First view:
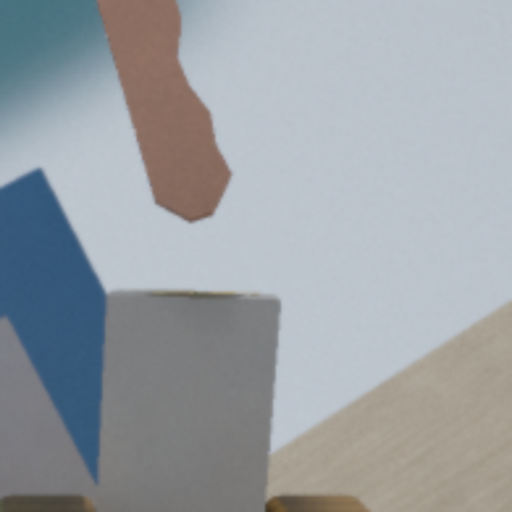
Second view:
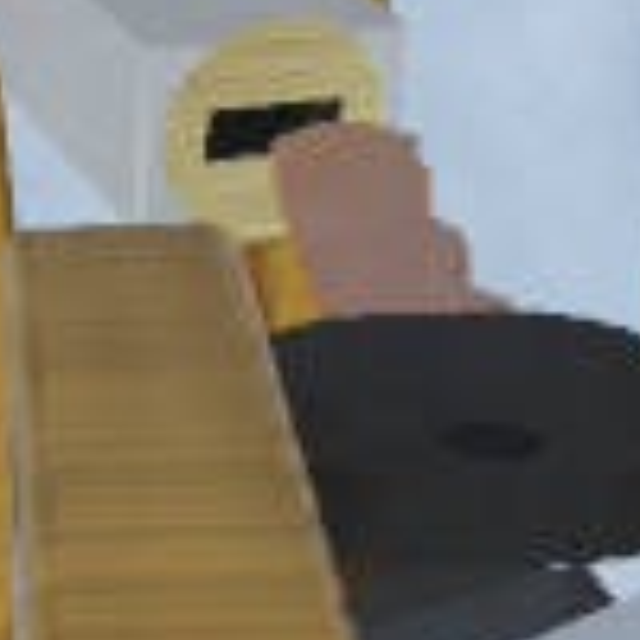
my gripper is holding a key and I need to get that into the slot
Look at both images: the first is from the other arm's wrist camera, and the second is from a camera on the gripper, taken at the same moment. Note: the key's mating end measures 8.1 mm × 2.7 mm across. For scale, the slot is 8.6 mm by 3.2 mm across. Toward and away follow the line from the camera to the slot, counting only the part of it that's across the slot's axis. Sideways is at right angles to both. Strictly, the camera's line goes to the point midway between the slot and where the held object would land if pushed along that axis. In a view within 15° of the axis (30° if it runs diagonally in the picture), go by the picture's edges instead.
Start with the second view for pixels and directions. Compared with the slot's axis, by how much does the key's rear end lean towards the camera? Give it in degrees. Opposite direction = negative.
19
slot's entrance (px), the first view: (193, 292)
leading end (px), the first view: (201, 217)
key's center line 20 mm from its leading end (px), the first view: (147, 28)
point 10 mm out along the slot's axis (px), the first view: (200, 190)
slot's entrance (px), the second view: (273, 129)
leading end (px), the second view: (339, 145)
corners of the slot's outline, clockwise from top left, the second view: (208, 110), (342, 96), (337, 147), (203, 162)
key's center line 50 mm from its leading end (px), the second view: (507, 517)
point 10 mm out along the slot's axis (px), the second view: (351, 199)
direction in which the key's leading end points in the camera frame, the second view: [-0.04, -0.33, 0.94]
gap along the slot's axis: 7.5 mm
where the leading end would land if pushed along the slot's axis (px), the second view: (281, 94)
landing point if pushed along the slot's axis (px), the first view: (197, 292)
